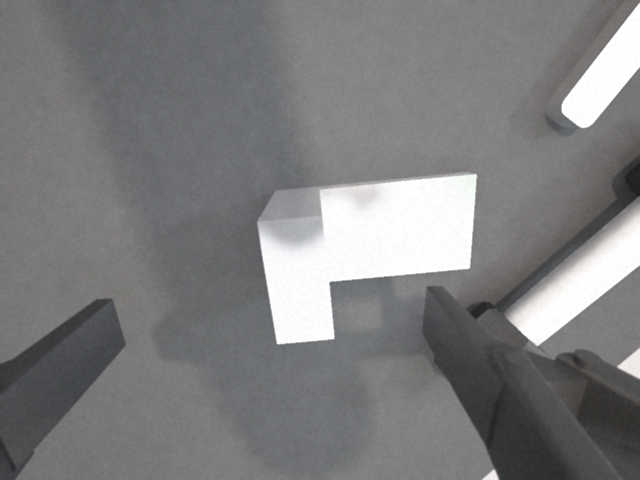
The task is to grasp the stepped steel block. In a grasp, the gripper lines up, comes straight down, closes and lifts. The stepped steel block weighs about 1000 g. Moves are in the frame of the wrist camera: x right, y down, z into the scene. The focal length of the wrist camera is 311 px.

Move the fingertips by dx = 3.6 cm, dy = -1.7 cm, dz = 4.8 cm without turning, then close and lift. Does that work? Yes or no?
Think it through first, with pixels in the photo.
Open fingertips: (256, 262) and (464, 254)
Their height above the table: 3.5 cm
Way in: clear.
The fingers overlap it by 2.9 cm from their tips.
Width at the pads: 2.4 cm
Once gripped, the pads press on it head-on.
Weight: about 1000 g
Center of mass: (337, 244), 1.9 cm horizontally from the middle of where it's gripped
The pads can hold that.
Answer: Yes

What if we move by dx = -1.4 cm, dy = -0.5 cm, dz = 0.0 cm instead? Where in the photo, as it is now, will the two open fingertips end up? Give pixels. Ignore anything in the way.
(78, 308) and (382, 296)

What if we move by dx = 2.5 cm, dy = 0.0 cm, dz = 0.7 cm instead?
(202, 317) and (486, 306)
